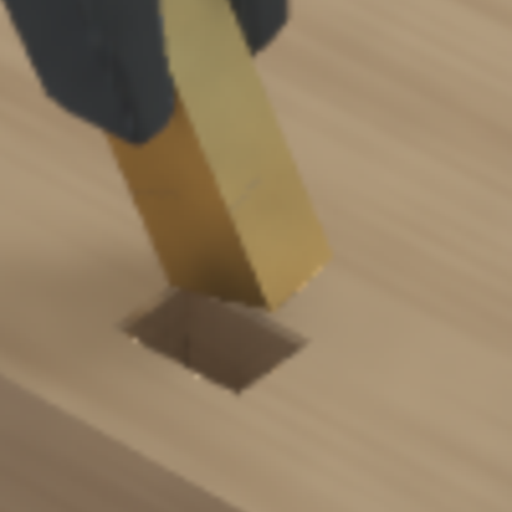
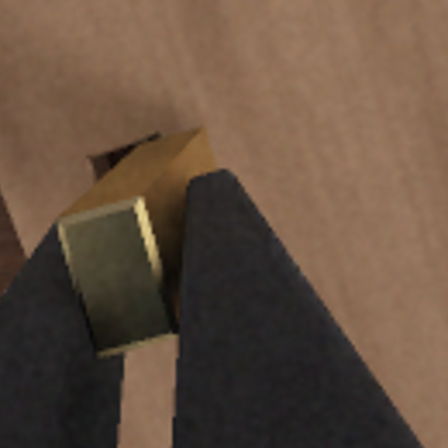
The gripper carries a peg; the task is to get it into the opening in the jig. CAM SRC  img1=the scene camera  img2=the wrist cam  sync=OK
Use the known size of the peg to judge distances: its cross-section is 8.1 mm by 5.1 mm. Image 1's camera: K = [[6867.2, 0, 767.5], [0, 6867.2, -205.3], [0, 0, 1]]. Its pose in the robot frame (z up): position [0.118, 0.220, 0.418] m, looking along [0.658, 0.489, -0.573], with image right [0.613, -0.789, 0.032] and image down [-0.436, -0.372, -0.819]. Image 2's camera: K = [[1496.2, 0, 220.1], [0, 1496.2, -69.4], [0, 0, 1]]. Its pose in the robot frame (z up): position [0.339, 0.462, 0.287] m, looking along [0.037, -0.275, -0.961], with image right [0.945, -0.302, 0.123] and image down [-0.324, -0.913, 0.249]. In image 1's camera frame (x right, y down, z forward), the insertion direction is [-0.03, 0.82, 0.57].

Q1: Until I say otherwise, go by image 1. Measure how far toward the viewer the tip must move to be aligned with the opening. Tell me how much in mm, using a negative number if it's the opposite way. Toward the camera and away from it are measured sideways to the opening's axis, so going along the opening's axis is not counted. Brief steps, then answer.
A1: Image 1: tip at x=254, y=277, opening at x=211, y=334
Image 2: tip at x=188, y=185, opening at x=140, y=196
Let g be the gap along the axis, d the offset away from image 1's camera, and s the offset to the right in image 1
s ≈ 2.3 mm
In image 1 it looks 3.0 mm out along the axis: 0.77 g + 0.64 d = 3.0
In image 2 it looks -0.1 mm out along the axis: 0.42 g - 0.71 d + 0.56 s = -0.1
Solving: g = 1.5 mm, d = 2.9 mm
So: 2.9

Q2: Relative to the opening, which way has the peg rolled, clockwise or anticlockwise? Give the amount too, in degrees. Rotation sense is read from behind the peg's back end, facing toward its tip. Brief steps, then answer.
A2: Across its tip, its midline runs from x=228, y=300 to x=279, y=254
Matched to the opening, that would run from x=229, y=300 to x=278, y=254
So it's rolled about 2° clockwise
So: clockwise, 2 deg

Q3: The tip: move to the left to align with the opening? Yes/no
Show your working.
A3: Tip at x=254, y=277, opening at x=211, y=334
Gap along the axis ≈ 1.5 mm
Pushed straight in, it lands at x=254, y=298
Its miss has a component of 43.2 px to the right
Scale that way ≈ 18.54 px/mm
Offset = 43.2 / 18.54 = 2.3 mm
So: yes

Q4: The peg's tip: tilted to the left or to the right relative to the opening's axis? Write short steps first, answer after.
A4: Tip at x=254, y=277
10 mm back along its center line: x=191, y=129
If it were straight, that would be at x=252, y=131
The difference has a component of 60.2 px to the left
At about 18.79 px/mm, that's 60.2 / 18.79 = 3.2 mm
Its back end leans asin(3.2 / 10) = 19° that way, so its tip points to the right
So: right

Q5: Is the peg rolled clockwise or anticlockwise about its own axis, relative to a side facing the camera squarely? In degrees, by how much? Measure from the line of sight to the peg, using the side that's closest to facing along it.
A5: anticlockwise, 34 deg

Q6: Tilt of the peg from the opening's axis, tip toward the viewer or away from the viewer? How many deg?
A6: toward, 6 deg

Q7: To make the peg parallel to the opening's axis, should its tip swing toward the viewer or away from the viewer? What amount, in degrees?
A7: away, 6 deg
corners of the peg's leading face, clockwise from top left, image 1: x=183, y=288, x=234, y=242, x=325, y=266, x=274, y=312
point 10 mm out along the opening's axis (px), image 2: x=151, y=256
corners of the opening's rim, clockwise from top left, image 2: x=90, y=160, x=156, y=137, x=190, y=231, x=125, y=254
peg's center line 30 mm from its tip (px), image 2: x=117, y=278
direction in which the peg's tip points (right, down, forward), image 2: [0.11, 0.00, 0.99]
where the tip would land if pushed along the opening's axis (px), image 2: x=186, y=177
